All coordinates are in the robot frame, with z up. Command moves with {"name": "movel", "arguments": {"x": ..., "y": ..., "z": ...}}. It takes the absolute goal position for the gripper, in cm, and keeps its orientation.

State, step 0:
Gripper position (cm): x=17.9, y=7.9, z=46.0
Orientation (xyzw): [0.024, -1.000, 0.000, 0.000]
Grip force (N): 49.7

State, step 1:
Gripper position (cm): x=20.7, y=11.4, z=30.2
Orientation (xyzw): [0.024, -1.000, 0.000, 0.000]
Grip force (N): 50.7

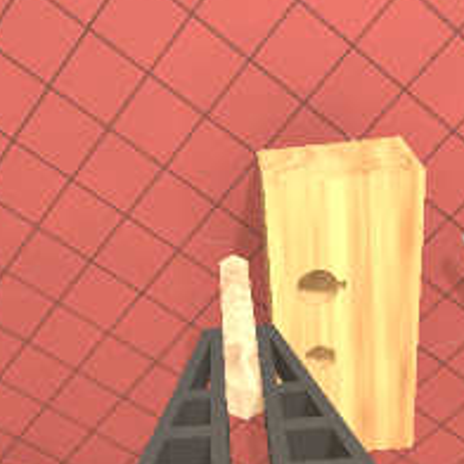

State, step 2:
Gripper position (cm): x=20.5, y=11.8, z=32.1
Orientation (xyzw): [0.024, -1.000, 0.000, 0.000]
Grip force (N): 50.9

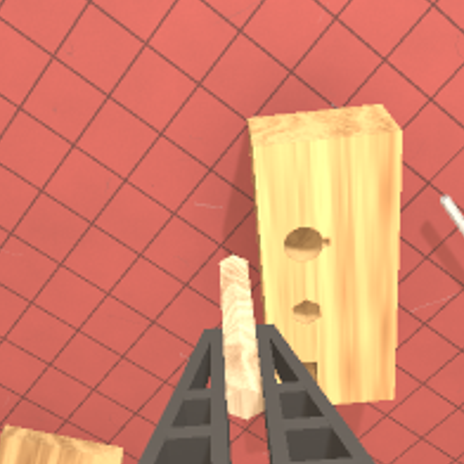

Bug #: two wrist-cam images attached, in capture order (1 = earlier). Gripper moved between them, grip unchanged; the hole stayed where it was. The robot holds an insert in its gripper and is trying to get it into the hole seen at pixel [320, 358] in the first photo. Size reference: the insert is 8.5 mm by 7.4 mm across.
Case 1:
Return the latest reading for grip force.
50.9 N
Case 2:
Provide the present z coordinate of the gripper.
32.1
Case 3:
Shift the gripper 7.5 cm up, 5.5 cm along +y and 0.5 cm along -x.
{"name": "movel", "arguments": {"x": 20.0, "y": 17.3, "z": 39.6}}
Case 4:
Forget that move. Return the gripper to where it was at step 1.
{"name": "movel", "arguments": {"x": 20.7, "y": 11.4, "z": 30.2}}
